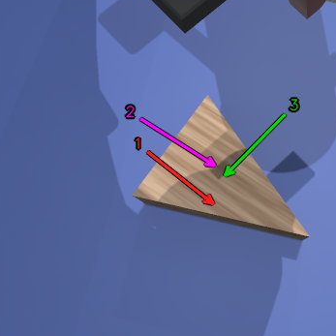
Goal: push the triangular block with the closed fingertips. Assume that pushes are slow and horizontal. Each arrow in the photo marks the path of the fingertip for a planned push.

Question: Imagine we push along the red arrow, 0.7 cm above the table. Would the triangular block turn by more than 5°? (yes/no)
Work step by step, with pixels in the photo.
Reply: The push goes from (148, 152) to (212, 203).
In the photo, it goes mostly right.
The center of mass is at (217, 178).
The push's line passes below the center of mass.
Pushing right, below the center of mass, turns it counterclockwise.
Answer: yes
